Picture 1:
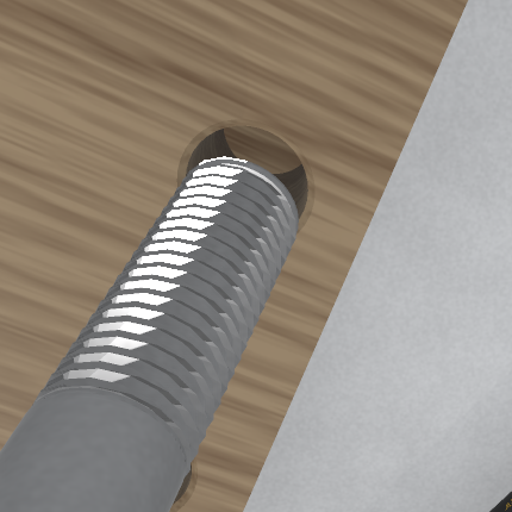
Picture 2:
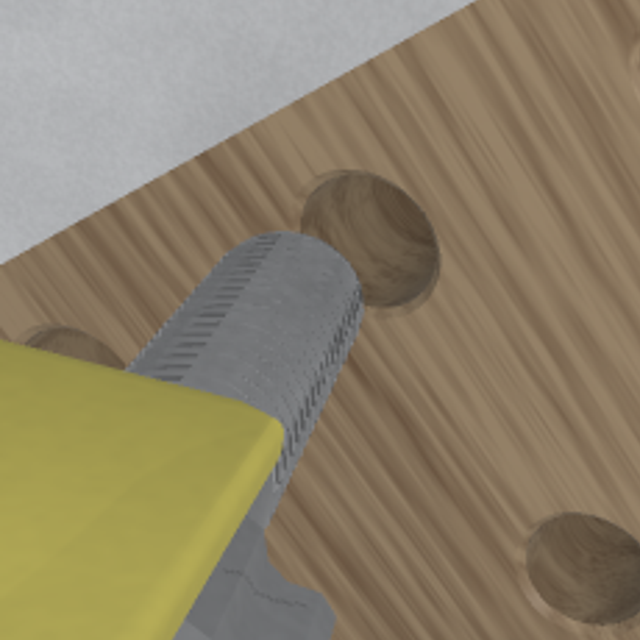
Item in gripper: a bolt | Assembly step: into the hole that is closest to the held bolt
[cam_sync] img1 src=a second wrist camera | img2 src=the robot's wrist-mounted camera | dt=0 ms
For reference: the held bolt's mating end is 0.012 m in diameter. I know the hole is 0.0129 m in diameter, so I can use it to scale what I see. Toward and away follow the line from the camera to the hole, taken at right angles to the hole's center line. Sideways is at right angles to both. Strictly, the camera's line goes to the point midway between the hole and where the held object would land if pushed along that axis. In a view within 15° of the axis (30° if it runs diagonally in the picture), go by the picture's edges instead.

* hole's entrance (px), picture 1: [247, 187]
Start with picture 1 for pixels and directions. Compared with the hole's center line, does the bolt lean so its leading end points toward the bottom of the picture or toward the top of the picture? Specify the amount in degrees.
up, 17°
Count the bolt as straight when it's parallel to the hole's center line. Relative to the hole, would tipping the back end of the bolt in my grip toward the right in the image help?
Yes
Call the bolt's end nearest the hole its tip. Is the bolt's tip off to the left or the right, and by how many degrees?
The right, 14°
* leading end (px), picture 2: [288, 298]
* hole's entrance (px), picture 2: [363, 245]
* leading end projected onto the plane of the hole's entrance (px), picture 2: [360, 244]
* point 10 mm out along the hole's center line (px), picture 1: [239, 206]
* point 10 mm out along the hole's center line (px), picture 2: [302, 292]
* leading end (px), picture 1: [241, 209]
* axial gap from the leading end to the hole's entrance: 12 mm
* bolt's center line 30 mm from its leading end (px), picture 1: [132, 402]
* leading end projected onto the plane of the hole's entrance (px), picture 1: [249, 186]
